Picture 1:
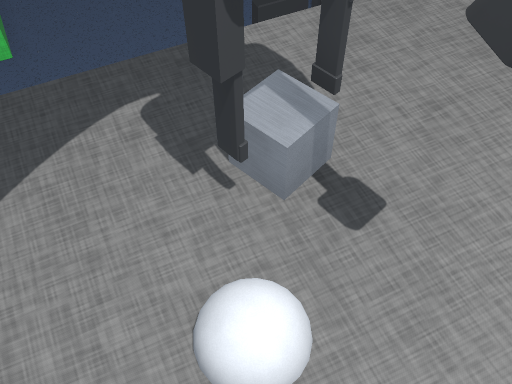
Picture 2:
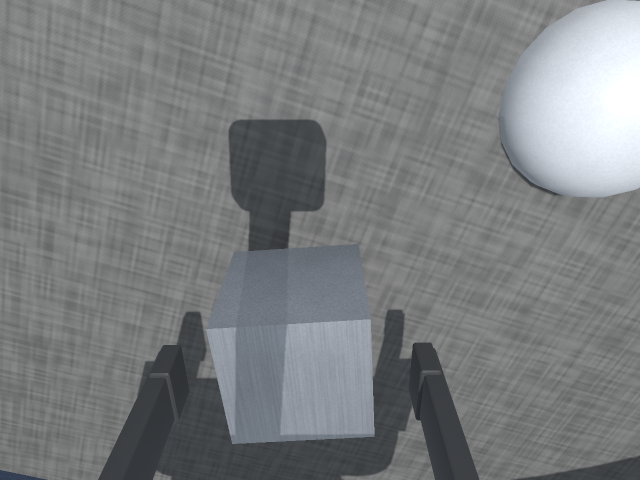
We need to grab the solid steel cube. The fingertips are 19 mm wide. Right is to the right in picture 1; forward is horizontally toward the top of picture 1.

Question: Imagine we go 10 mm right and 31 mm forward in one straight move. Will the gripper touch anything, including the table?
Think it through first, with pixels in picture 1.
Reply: Path of the gripper's tip: (281, 116) to (294, 85)
Height above the table: 43 mm to 43 mm
After 16 mm, a finger hits the solid steel cube at (233, 122).
Answer: Yes.
